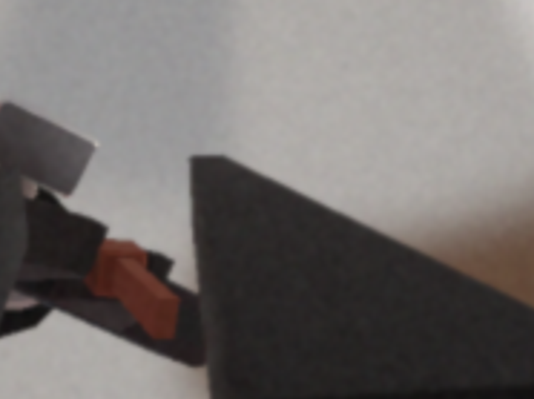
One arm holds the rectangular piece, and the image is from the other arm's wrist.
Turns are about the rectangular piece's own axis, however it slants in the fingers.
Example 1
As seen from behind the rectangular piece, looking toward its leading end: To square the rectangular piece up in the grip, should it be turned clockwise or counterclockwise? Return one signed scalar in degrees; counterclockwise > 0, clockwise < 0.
22
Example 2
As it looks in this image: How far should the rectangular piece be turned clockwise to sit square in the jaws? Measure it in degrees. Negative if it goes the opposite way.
22
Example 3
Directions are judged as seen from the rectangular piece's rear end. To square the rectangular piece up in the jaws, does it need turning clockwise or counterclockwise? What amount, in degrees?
22° counterclockwise
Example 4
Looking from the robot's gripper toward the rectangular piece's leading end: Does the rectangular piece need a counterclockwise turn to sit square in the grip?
yes
